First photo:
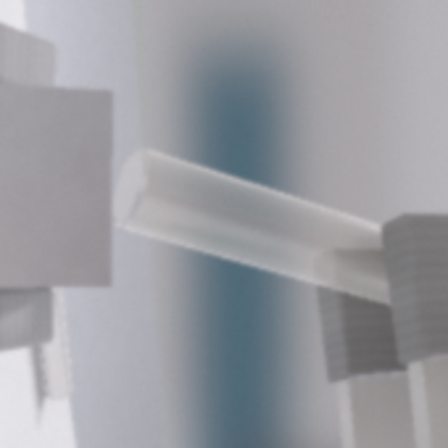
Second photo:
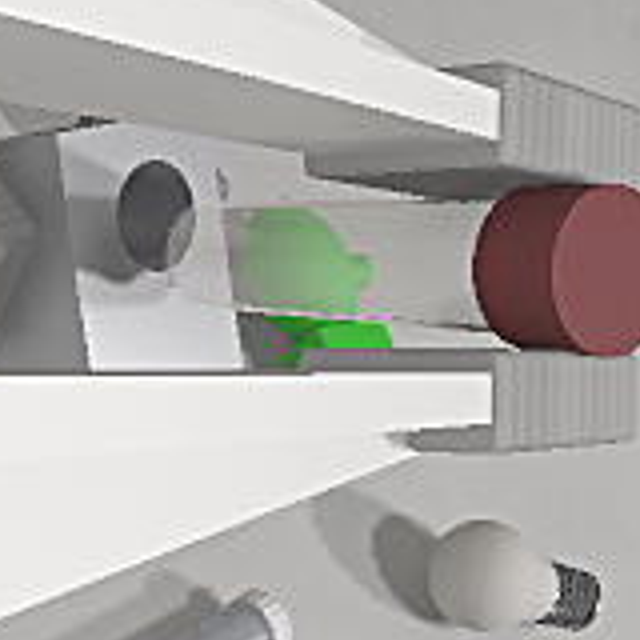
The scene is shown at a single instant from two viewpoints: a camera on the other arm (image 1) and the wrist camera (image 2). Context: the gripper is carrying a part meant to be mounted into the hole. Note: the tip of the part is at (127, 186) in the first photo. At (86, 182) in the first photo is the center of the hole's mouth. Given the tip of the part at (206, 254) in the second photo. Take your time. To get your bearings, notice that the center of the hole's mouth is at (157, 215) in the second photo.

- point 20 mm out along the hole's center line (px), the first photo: (195, 185)
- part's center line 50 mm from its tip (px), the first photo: (357, 256)
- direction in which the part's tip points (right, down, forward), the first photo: [-0.87, -0.26, -0.43]
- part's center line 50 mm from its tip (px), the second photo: (423, 262)
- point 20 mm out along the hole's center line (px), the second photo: (254, 208)
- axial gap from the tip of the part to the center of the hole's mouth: 9.4 mm
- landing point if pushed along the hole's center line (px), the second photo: (162, 256)
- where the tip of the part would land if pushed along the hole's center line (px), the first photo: (76, 185)

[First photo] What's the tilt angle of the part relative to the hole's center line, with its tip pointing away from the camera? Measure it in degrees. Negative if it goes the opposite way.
1

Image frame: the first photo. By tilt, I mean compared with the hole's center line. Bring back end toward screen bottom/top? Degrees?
Toward screen top, 15°

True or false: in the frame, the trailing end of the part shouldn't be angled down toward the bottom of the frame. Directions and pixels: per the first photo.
True

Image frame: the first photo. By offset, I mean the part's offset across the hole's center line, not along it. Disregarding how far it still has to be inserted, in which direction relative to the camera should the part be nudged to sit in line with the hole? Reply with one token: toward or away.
toward

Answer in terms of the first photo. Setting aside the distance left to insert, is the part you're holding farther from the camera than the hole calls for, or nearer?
Farther

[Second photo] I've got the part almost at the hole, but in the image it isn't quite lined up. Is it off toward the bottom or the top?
bottom

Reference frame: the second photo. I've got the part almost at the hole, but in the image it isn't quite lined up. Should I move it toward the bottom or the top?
top

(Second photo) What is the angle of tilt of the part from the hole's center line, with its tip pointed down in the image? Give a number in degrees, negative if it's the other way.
-2

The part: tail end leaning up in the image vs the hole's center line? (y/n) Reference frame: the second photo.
no
